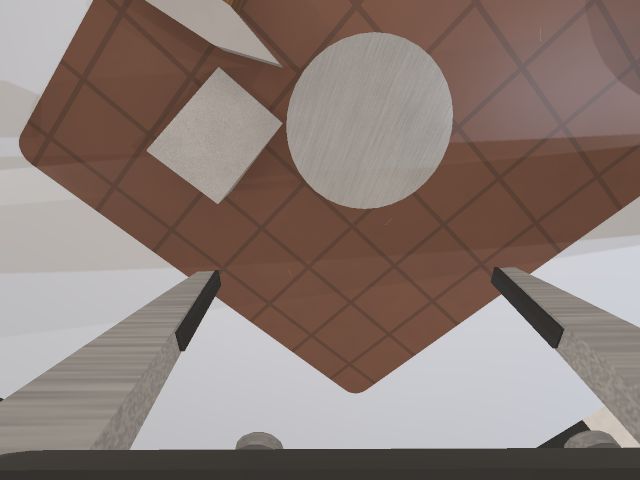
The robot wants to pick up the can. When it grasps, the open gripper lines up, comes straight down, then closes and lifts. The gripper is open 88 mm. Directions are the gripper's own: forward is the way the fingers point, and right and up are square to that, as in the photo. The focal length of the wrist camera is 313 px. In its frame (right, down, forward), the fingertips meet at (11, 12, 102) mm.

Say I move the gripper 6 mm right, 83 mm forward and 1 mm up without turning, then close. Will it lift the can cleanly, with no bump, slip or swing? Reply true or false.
false

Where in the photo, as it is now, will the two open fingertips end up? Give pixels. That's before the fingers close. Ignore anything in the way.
(273, 200) and (428, 198)

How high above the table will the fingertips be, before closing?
86 mm

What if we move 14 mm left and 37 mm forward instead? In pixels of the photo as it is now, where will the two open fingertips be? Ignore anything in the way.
(213, 234) and (417, 232)

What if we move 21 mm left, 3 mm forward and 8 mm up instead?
(154, 251) and (425, 248)
